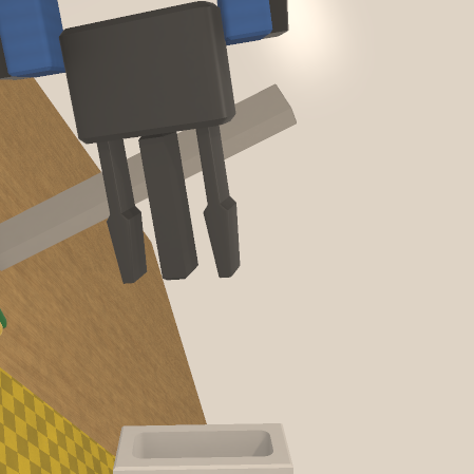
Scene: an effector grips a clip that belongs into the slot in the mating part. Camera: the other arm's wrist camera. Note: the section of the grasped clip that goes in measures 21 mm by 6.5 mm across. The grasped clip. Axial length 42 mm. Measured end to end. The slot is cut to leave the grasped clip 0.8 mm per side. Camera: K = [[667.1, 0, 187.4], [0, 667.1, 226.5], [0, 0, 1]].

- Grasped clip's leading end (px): (181, 274)
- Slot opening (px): (202, 443)
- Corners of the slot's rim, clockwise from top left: (135, 432), (269, 430), (274, 456), (131, 458)
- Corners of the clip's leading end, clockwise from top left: (122, 283), (136, 271), (240, 265), (231, 277)
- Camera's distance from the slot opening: 11.4 cm
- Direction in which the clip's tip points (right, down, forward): [0.16, 0.97, 0.21]
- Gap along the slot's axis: 26.3 mm
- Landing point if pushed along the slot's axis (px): (185, 418)
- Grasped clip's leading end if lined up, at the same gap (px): (198, 289)
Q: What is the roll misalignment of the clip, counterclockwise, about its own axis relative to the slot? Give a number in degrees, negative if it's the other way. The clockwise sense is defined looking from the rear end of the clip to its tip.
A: -18
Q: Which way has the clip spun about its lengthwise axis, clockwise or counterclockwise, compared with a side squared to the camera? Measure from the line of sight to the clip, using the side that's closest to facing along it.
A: Clockwise
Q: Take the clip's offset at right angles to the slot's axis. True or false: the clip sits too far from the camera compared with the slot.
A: True
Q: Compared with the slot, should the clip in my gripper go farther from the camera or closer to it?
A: It should go closer to the camera.
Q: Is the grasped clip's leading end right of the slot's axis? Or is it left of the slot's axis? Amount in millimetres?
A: Left, 2.8 mm
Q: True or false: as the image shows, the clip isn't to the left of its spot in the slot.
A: False
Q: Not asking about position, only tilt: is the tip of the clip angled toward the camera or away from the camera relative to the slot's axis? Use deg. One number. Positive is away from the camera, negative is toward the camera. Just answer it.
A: -1
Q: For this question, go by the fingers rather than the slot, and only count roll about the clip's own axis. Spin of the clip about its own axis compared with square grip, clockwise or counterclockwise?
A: Clockwise
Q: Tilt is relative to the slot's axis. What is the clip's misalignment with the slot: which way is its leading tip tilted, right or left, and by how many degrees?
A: Right, 8 degrees
